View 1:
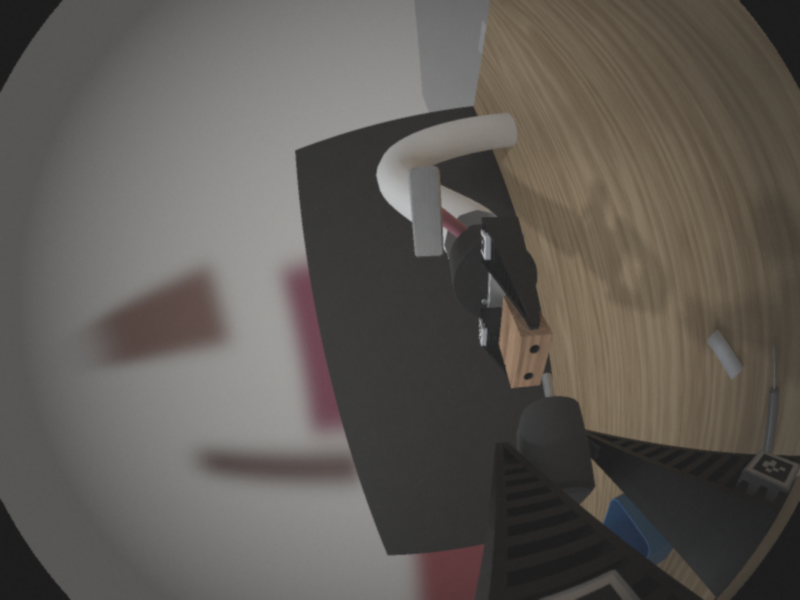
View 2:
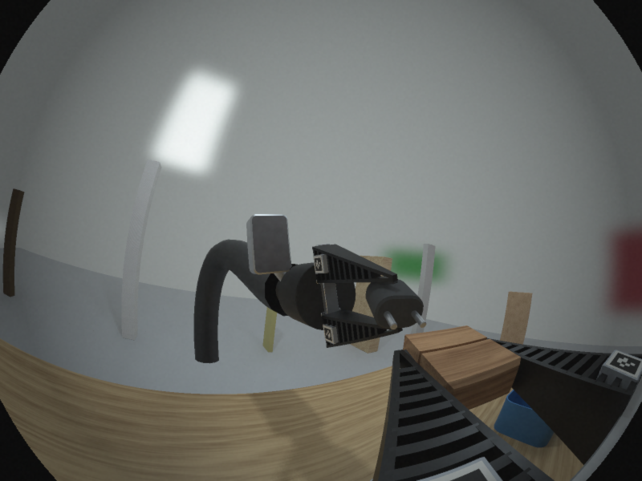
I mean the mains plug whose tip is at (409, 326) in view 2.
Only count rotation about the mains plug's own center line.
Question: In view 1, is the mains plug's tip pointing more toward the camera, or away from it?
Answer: Away
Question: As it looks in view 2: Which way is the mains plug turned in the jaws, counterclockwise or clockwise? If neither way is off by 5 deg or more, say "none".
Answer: Clockwise
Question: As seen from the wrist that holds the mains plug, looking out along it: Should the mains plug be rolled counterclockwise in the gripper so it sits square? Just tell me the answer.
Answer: No
